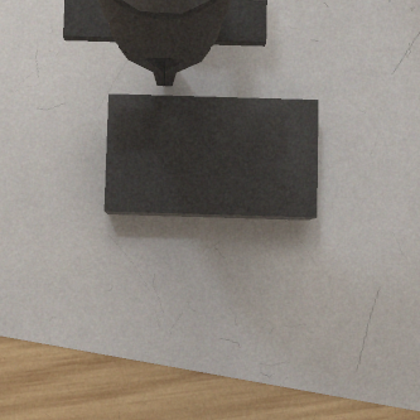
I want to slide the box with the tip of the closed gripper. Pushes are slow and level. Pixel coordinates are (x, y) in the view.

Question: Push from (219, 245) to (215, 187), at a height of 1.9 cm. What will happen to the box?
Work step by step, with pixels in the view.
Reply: In the view, it goes mostly up.
The center of mass is at (210, 158).
The push's line passes through the center of mass.
Pushing up, through the center of mass, slides it with almost no turn.
Answer: It slides along with almost no turn.
